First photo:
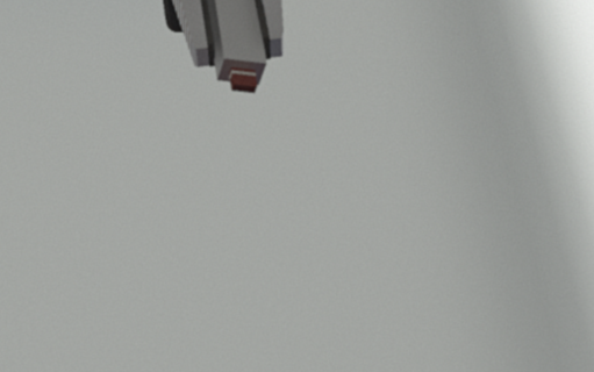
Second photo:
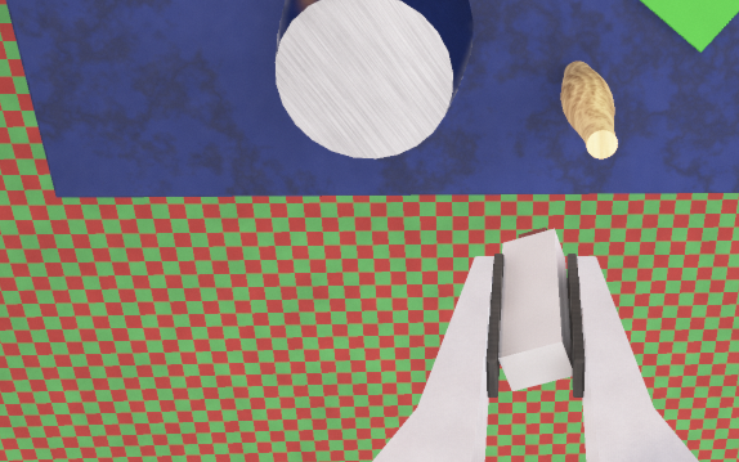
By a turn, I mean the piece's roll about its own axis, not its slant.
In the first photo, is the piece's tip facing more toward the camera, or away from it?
Toward
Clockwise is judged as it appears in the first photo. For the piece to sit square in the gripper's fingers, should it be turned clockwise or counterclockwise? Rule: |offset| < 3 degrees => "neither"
Counterclockwise
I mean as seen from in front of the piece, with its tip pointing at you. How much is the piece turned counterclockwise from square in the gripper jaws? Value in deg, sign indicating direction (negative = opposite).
-18
